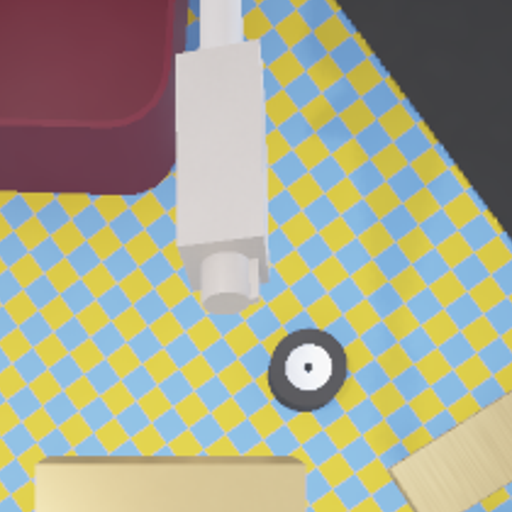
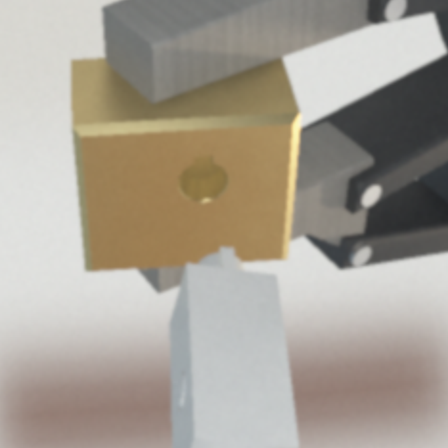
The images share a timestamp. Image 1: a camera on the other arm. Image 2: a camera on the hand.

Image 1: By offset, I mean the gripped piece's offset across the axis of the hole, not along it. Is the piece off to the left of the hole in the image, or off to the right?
It's off to the right.
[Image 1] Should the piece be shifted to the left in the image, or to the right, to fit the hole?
It should be shifted to the left.
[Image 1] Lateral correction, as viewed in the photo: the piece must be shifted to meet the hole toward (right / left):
Left
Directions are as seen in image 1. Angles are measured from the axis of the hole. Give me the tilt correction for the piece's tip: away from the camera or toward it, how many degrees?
Away from the camera, 3°
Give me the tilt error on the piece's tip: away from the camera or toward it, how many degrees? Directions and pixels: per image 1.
Toward the camera, 3°
